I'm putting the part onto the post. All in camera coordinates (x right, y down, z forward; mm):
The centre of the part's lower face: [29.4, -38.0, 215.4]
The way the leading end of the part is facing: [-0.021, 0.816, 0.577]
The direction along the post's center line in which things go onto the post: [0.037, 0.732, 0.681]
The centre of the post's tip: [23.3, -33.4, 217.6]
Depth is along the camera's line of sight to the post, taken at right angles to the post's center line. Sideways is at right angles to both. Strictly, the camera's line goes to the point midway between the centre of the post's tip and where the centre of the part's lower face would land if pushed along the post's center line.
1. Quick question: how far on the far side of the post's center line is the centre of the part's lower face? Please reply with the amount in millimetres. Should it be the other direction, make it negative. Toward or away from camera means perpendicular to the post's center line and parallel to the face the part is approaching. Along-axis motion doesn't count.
2.2
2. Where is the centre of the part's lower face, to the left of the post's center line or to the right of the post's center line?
right
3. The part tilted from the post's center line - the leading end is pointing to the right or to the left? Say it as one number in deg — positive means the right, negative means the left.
-2.4
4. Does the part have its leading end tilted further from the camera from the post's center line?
no
